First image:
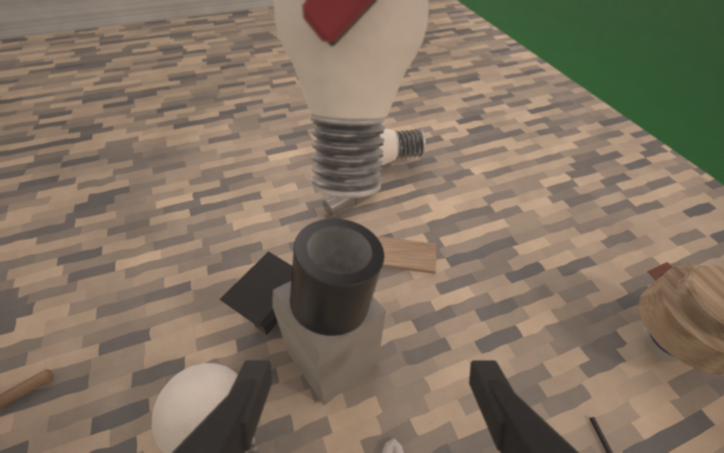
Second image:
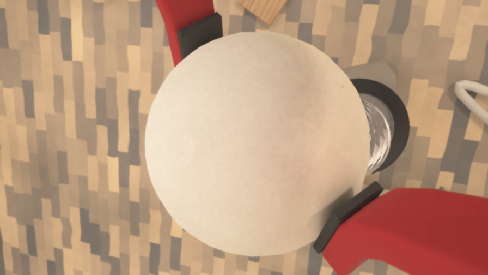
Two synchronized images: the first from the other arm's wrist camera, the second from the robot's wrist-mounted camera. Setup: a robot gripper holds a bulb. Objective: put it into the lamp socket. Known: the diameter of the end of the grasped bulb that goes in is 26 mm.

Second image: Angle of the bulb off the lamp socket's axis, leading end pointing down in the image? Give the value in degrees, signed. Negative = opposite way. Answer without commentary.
3
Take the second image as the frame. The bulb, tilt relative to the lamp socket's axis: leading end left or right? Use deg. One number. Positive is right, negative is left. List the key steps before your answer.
Leading end at (352, 138)
50 mm back along its center line: (268, 142)
If it were straight, that would be at (345, 159)
The difference has a component of 78.7 px left
At about 4.71 px/mm, that's 78.7 / 4.71 = 16.7 mm
Its back end leans asin(16.7 / 50) = 20° that way, so its leading end points right
Final answer: 20
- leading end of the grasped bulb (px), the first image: (346, 186)
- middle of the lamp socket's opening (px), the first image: (339, 248)
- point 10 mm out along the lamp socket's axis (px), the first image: (343, 231)
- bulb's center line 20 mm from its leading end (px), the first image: (348, 131)
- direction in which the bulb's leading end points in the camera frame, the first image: [-0.04, 0.91, 0.40]
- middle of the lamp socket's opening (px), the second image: (357, 127)
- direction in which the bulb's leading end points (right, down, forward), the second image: [0.58, -0.02, 0.81]
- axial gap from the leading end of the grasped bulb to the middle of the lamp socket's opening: 32.1 mm
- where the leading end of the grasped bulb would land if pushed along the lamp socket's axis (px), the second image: (354, 131)
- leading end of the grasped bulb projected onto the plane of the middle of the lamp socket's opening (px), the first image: (335, 247)
